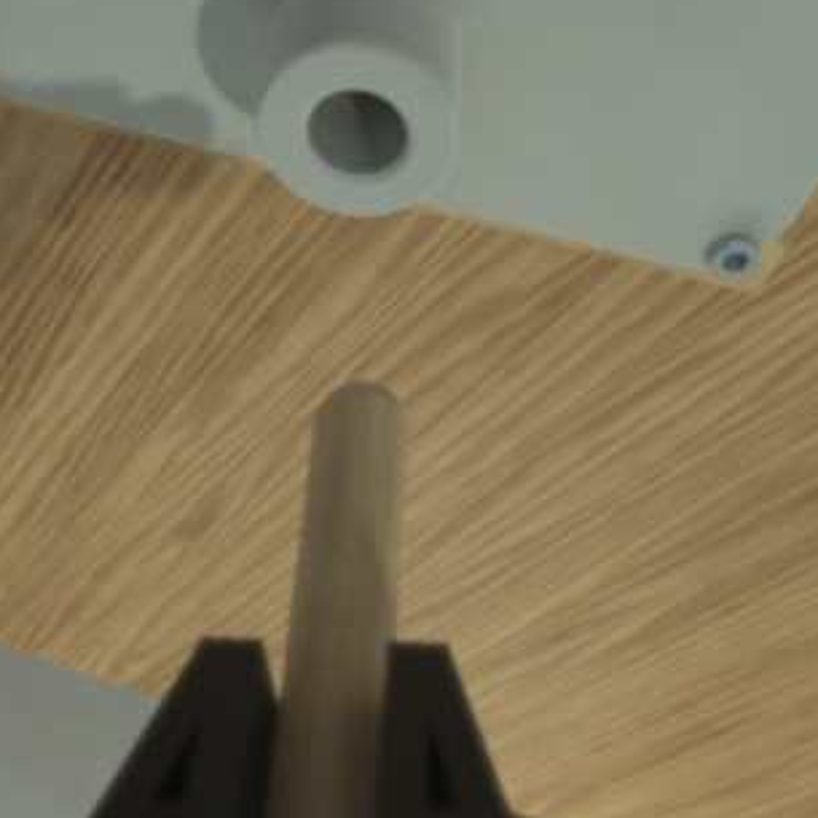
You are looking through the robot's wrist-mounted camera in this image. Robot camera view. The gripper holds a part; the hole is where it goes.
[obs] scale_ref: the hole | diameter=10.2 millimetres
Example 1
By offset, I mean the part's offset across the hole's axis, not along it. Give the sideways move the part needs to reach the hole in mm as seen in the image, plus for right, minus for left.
-3.2 mm
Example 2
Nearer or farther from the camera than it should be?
farther
